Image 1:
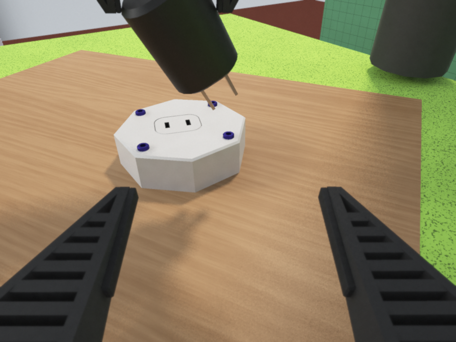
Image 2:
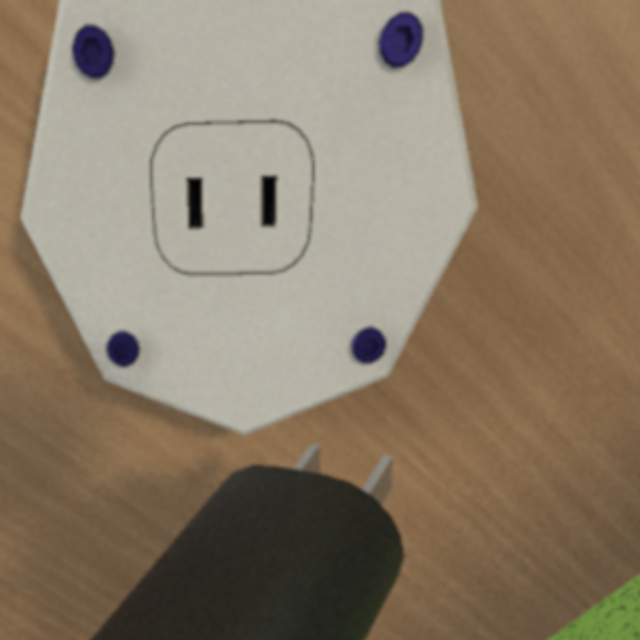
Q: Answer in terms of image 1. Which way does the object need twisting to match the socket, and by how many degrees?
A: Clockwise, 5°

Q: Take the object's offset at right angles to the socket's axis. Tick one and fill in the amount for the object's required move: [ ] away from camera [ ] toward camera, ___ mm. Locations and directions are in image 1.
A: Away from camera, 32.7 mm

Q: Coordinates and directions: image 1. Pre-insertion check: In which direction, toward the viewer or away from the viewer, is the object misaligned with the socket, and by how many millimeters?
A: Toward the viewer, 32.7 mm

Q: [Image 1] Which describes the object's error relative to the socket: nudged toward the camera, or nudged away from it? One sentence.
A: It's nudged toward the camera.

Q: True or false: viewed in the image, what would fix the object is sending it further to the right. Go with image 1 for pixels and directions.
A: False

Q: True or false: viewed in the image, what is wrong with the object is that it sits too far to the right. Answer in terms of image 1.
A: True

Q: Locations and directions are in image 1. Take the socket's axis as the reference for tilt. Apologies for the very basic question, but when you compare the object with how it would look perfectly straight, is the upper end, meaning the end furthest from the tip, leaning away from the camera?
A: No

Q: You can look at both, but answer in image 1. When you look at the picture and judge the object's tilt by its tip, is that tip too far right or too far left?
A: The tip is too far right.

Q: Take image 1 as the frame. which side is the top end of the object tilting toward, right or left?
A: left

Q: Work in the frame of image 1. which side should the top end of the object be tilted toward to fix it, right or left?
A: right
